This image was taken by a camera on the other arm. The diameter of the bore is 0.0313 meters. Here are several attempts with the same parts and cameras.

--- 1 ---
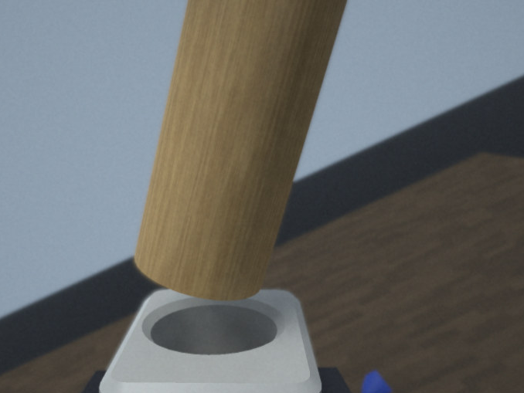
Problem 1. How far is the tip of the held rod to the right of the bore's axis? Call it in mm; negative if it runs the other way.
-3
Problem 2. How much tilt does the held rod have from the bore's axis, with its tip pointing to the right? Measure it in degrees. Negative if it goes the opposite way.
-14
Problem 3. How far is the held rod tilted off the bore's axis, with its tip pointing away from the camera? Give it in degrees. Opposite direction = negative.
6
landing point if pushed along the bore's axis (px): (200, 324)
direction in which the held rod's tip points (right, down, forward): [-0.25, 0.92, 0.31]

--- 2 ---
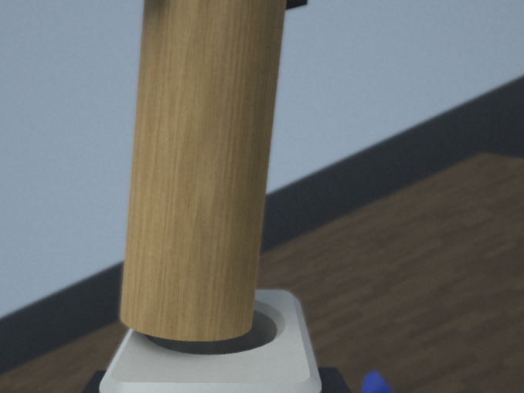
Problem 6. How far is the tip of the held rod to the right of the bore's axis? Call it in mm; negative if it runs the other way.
-7
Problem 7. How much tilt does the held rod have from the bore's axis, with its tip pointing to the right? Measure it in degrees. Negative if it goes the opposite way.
-6
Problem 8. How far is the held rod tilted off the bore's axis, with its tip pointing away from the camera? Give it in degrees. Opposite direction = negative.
-6
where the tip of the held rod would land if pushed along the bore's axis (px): (187, 330)
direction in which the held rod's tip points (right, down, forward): [-0.10, 0.99, 0.12]

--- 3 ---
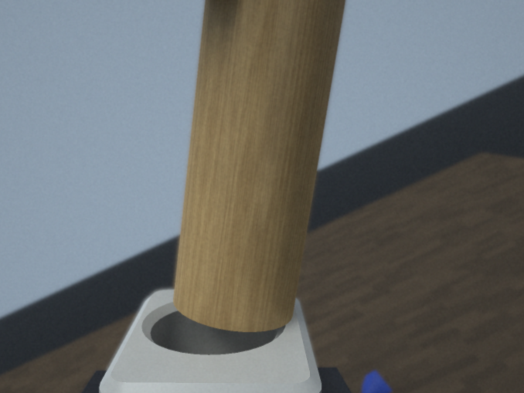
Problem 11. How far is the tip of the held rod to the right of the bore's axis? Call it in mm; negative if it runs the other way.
5
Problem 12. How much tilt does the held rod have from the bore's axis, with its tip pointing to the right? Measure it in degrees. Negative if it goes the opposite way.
-8
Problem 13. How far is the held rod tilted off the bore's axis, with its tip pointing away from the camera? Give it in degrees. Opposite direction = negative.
1
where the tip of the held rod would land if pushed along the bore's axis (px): (233, 312)
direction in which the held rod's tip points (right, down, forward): [-0.13, 0.96, 0.24]

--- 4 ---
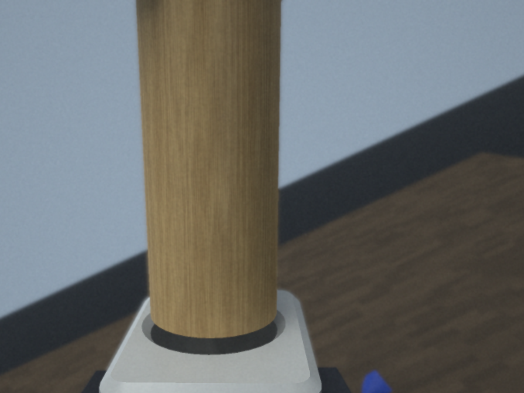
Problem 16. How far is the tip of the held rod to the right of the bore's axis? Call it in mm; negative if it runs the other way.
0
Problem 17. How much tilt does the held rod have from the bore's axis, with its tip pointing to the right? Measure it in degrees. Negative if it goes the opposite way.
0
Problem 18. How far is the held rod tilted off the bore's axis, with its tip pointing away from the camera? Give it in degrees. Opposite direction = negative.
0
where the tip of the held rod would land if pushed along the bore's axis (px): (214, 321)
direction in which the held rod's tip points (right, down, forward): [0.00, 0.97, 0.24]

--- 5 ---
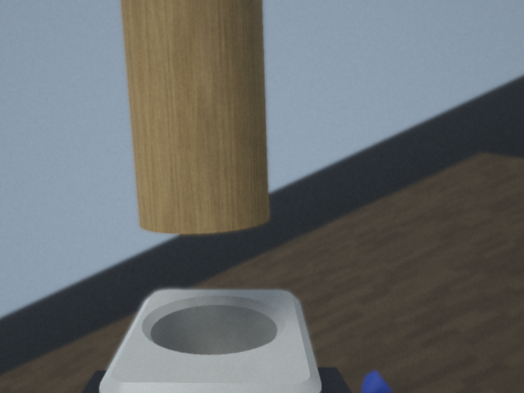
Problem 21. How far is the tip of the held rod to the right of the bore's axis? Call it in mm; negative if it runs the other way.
-2
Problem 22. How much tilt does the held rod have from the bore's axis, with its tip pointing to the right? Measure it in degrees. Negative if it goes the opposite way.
2
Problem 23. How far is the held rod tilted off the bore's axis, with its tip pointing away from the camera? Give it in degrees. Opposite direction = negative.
-2
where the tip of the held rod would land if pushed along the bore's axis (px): (206, 318)
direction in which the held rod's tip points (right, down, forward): [0.04, 0.98, 0.20]

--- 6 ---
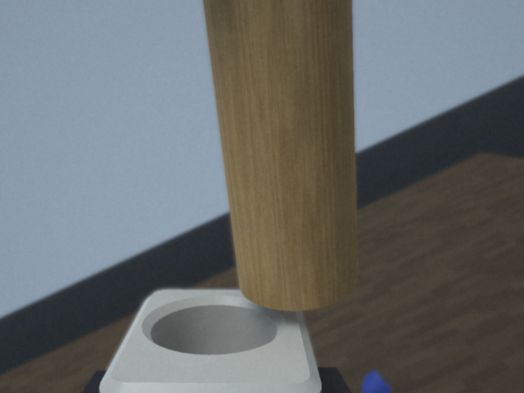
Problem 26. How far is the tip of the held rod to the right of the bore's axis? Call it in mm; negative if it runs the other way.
21
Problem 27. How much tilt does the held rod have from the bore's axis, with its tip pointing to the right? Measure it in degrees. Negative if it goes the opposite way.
6
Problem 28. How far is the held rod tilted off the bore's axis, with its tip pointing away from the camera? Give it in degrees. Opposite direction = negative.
10
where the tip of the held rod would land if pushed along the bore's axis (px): (296, 306)
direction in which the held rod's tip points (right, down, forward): [0.11, 0.91, 0.40]

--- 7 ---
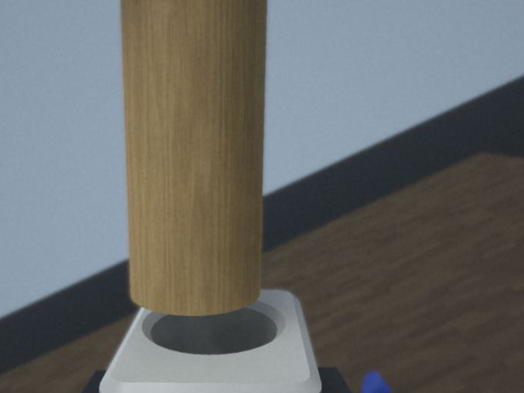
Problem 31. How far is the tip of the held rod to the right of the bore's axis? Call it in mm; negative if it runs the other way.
-4
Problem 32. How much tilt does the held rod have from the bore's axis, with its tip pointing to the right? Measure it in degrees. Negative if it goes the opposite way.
-1
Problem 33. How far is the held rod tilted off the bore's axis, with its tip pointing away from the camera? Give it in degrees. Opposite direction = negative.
-1
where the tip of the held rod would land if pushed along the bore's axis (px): (196, 324)
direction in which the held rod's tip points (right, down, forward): [-0.01, 0.98, 0.22]

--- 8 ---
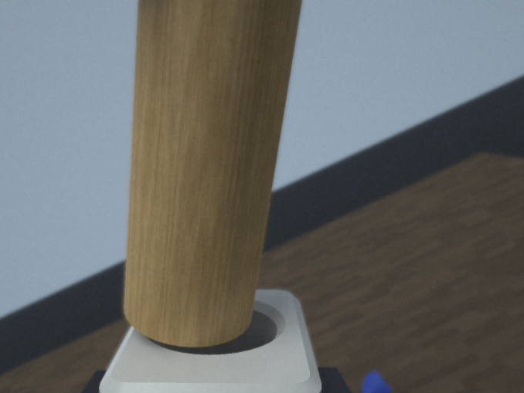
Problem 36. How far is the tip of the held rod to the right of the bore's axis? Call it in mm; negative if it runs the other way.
-6
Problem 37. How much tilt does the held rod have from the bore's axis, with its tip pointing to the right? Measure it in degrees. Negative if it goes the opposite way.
-7
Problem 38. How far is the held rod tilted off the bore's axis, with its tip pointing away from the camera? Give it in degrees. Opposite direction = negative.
10
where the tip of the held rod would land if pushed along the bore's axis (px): (189, 323)
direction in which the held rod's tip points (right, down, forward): [-0.13, 0.92, 0.38]
